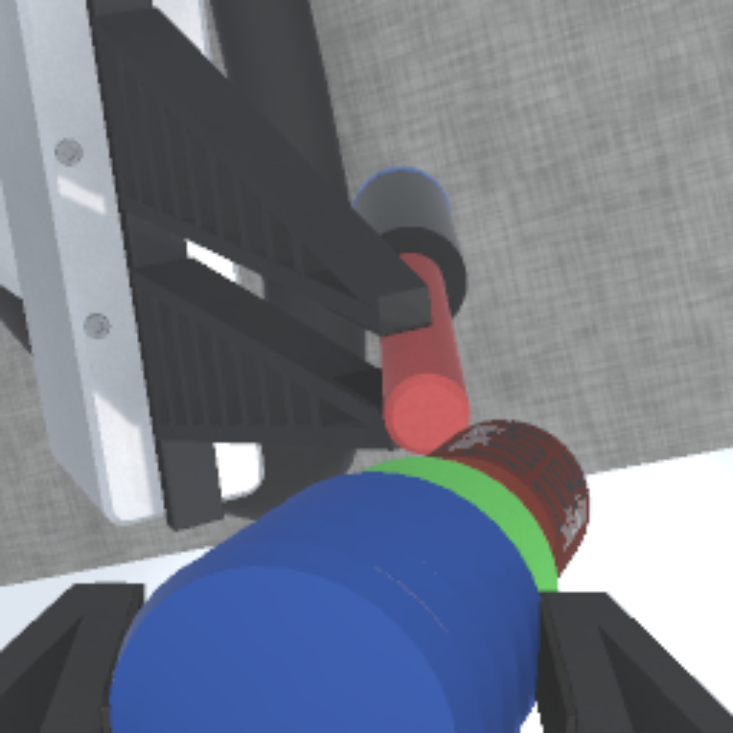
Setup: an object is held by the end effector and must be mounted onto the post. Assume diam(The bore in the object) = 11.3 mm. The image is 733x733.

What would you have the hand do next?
Tilt the object's back end 15 degrees right and 12 degrees away from the camera, pivoting on its leading end. Move the object 6.8 mm left and 1.8 mm toward the camera. Then slide it straight on.

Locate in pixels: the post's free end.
(427, 417)

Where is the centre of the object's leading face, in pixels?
(505, 503)

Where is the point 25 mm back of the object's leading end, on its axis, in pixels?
(449, 562)

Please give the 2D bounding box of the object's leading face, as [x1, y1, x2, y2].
[422, 419, 590, 585]

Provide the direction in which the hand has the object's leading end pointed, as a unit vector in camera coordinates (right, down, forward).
[0.31, -0.22, 0.92]

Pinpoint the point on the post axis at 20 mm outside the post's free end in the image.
(435, 477)

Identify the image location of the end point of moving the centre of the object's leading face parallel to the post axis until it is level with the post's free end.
(486, 420)
